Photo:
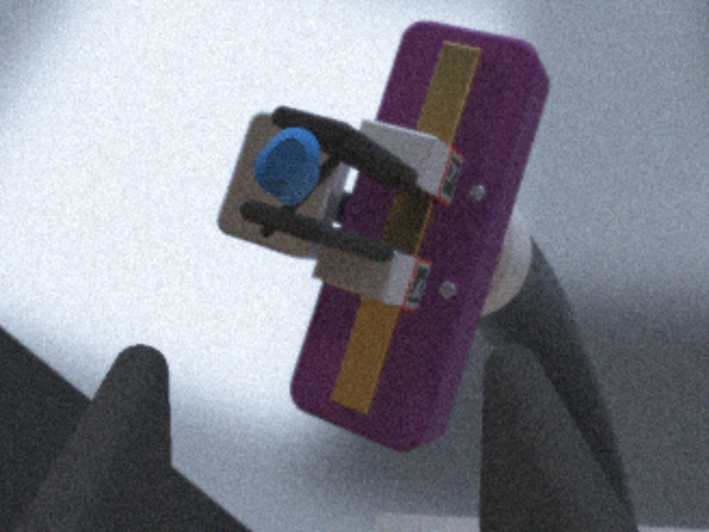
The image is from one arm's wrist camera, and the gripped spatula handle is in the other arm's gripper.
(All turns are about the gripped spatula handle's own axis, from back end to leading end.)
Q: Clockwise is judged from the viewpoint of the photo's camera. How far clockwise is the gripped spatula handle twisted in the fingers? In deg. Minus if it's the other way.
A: +26
